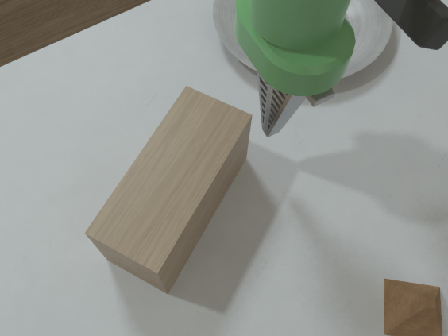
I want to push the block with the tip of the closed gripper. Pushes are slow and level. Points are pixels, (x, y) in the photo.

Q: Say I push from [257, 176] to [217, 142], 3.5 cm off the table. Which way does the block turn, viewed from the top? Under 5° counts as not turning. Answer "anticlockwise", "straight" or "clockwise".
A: anticlockwise
